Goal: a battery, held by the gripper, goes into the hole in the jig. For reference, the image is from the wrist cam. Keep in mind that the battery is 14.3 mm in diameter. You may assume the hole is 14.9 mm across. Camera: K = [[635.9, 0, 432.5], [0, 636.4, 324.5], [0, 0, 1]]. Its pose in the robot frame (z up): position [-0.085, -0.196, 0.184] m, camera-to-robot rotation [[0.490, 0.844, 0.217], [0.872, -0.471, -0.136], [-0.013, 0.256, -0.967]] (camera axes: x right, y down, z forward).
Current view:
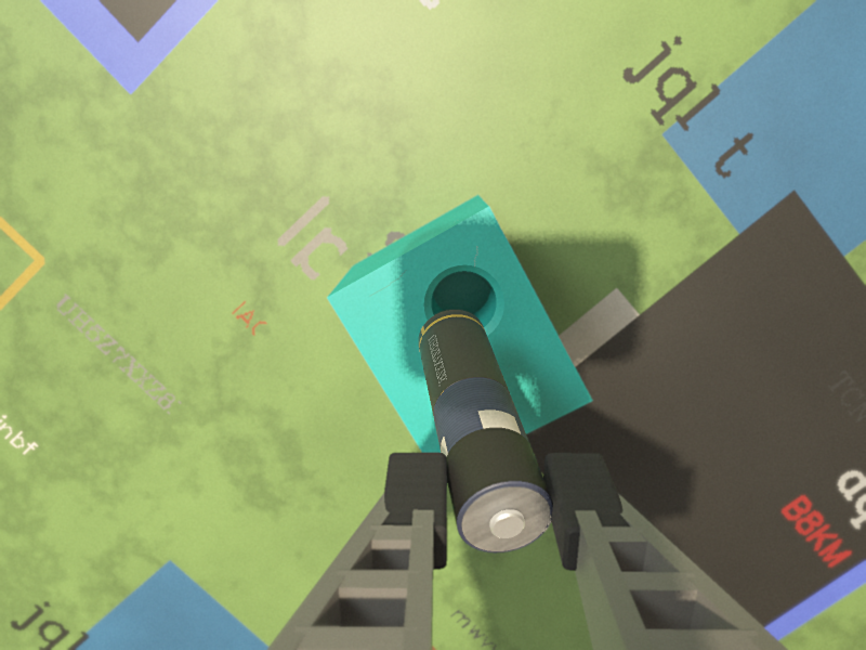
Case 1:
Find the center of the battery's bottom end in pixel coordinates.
[451, 338]
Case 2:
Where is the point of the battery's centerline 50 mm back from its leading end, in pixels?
[506, 520]
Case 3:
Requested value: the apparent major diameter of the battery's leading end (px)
68 px
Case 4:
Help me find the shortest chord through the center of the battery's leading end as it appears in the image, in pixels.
57 px
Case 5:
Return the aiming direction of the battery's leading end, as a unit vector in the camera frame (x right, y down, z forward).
[-0.13, -0.50, 0.85]
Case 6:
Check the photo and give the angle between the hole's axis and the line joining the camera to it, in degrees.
13°
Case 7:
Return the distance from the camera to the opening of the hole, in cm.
14.4 cm
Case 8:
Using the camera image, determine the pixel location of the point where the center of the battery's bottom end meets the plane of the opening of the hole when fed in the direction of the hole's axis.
[450, 324]
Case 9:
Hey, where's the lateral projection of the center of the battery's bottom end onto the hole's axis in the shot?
[465, 316]
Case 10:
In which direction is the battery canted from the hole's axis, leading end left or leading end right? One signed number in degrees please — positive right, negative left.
-8
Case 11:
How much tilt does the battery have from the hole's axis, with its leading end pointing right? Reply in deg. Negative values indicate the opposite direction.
-8
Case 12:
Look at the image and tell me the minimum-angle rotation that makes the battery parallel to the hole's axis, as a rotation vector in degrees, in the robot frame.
[0, -18, 0]
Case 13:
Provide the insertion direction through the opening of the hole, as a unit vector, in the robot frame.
[0.00, 0.00, -1.00]
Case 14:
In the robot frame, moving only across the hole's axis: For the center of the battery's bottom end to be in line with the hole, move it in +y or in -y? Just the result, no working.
+y
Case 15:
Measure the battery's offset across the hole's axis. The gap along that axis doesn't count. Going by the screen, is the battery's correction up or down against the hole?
The correction is up on the screen.
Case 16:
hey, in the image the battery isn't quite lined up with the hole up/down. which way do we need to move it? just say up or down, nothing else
up
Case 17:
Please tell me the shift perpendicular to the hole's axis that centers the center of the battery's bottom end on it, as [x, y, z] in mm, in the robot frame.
[-2.6, 4.9, 0.0]
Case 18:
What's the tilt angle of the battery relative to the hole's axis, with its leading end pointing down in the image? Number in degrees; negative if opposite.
-15
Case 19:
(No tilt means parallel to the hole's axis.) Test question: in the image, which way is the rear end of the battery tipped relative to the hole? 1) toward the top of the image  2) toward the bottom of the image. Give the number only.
2
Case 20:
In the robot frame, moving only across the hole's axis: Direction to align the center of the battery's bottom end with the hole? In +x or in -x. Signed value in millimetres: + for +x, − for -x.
-2.6
